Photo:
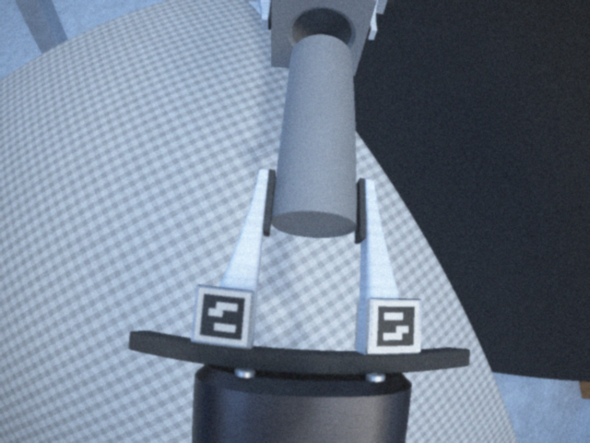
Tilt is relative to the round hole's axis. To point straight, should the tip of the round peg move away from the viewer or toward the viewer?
away
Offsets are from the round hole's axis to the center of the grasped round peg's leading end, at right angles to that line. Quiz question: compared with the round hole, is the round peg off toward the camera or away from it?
Away from it
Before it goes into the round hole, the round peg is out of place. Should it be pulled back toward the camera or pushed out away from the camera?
Pulled back
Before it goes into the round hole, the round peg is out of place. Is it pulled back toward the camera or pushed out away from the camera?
Pushed out
